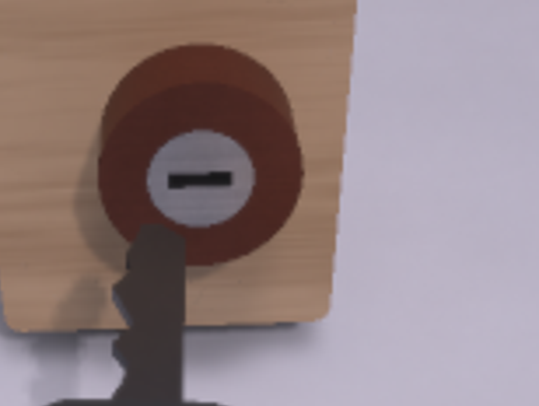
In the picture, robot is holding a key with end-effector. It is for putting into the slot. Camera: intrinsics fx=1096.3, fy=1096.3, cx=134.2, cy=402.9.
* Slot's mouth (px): (200, 179)
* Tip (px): (151, 231)
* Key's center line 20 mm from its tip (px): (145, 330)
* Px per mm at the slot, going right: 7.3
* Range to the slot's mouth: 15.4 cm
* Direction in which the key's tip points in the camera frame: [0.04, -0.67, 0.74]
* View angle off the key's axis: 33°
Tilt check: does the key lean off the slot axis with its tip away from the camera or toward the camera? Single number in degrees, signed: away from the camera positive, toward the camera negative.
-2
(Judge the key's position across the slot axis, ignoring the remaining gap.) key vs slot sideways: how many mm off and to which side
6.8 mm, left
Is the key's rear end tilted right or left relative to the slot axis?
Left
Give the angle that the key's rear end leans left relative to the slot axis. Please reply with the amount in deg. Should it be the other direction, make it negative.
+3
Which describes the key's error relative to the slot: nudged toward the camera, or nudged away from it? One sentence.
It's nudged toward the camera.
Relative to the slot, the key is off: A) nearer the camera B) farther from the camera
A
